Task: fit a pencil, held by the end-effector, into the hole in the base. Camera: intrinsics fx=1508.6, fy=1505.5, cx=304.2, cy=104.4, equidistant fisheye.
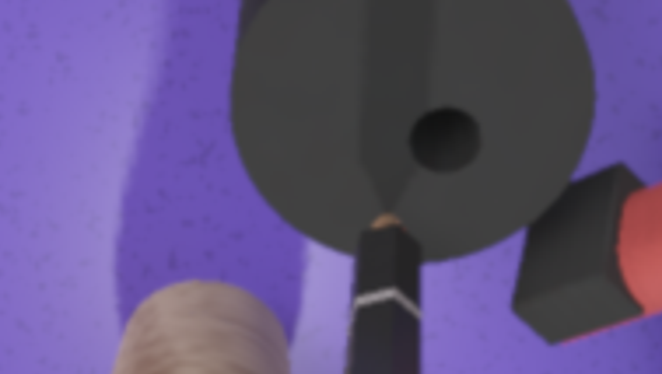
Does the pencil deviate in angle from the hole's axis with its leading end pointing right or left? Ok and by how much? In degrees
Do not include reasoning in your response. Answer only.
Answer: right, 2.9 degrees

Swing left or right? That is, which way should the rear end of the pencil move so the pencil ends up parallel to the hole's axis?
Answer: right

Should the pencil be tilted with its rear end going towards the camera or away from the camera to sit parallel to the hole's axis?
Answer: away

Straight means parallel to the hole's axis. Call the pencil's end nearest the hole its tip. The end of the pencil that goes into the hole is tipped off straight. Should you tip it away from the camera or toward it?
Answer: toward

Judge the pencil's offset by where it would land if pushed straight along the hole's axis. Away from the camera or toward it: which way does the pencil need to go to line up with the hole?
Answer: toward

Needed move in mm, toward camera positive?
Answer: 8 mm

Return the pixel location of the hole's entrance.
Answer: (445, 140)

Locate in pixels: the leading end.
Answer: (388, 214)

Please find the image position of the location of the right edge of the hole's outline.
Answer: (482, 135)

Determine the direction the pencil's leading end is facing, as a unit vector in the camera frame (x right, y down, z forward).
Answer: [0.07, -0.36, 0.93]

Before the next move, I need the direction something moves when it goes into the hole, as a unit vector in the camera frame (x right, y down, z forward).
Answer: [0.00, -0.42, 0.91]

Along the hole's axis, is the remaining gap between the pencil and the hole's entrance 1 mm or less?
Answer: yes

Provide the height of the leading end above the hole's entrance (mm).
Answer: 0 mm

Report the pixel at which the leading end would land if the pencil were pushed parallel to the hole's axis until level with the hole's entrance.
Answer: (388, 213)

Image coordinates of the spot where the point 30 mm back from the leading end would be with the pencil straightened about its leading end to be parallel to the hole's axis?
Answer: (402, 361)

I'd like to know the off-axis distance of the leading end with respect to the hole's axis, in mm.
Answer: 11 mm
